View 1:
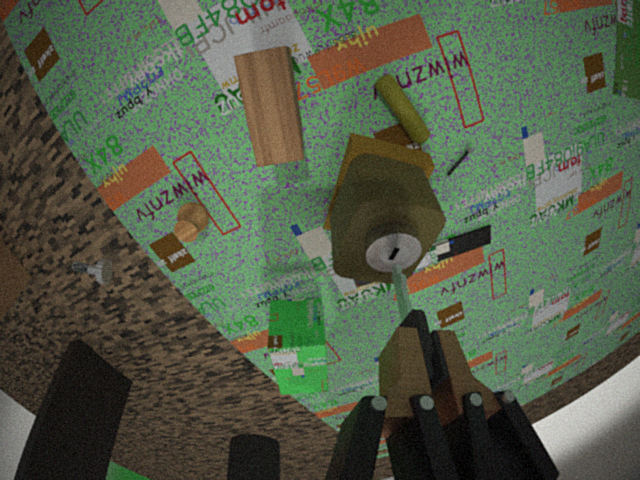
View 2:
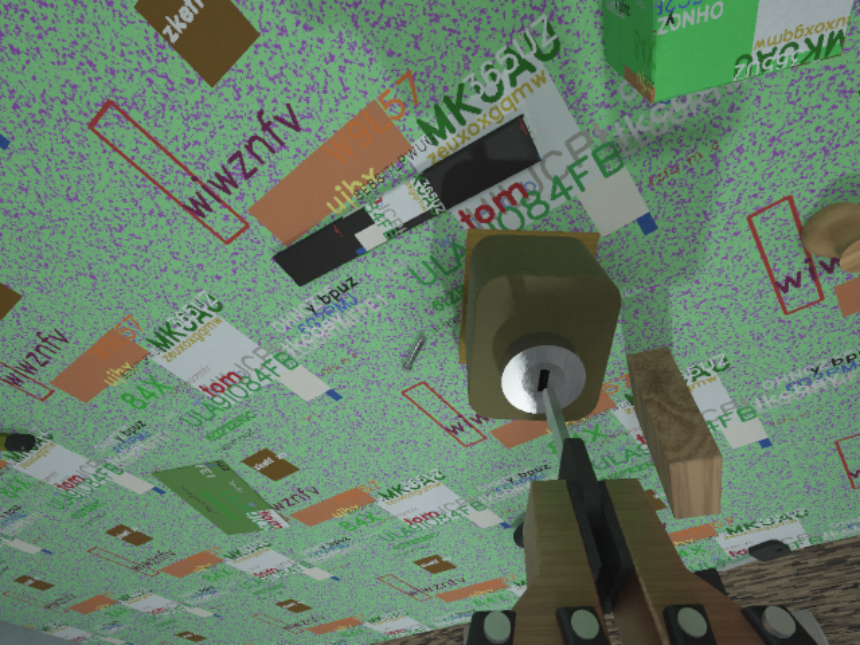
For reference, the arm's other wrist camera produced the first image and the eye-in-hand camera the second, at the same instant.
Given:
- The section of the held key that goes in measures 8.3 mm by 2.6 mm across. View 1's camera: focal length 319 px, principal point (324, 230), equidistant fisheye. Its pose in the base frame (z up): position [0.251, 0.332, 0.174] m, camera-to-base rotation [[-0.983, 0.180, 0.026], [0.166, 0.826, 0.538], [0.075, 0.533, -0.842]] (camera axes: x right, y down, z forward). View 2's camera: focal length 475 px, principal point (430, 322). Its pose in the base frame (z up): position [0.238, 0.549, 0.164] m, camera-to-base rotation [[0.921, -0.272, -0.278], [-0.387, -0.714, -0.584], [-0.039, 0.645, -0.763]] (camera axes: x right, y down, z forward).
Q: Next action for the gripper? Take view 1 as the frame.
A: Roll the held key 2° clockwise, as seen from its back end. Then slide it straight in.
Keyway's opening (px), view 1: (393, 254)
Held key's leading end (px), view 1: (396, 264)
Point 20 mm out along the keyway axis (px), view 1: (401, 287)
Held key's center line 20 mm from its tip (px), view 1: (404, 299)
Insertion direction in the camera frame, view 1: [-0.03, -0.69, 0.72]
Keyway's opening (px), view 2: (543, 380)
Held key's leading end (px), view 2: (546, 393)
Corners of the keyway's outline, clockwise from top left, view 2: (540, 369), (549, 369), (546, 391), (537, 391)
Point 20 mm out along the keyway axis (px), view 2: (555, 420)
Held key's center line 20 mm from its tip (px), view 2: (559, 436)
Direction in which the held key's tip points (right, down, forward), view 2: [0.04, -0.48, 0.88]
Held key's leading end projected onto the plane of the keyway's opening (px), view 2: (543, 380)
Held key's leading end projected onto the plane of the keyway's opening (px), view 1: (394, 254)
